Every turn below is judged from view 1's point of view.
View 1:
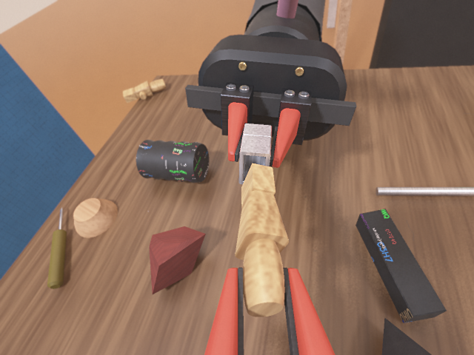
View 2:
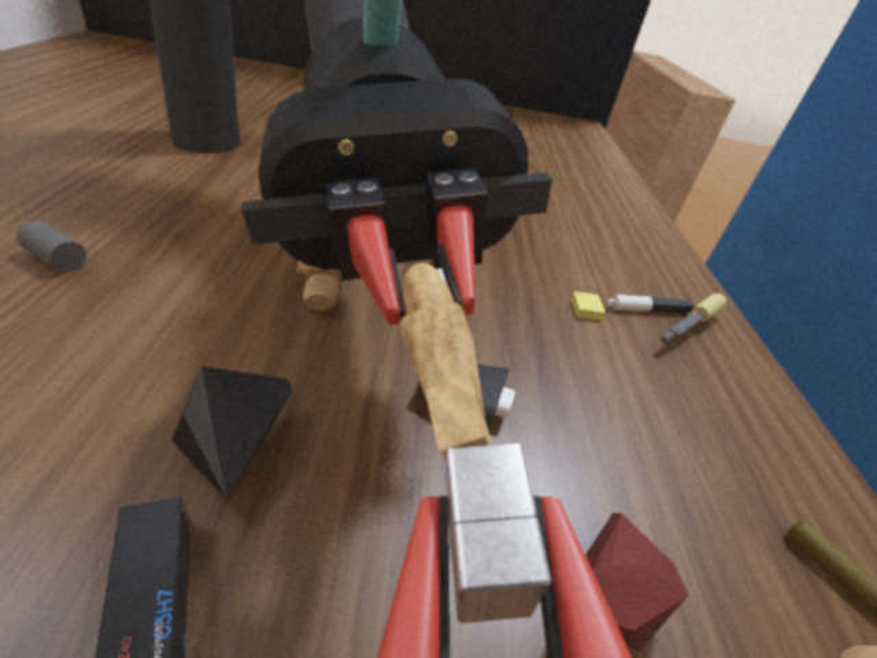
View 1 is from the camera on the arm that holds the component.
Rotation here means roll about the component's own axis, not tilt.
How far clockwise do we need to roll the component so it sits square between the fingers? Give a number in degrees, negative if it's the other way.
-15
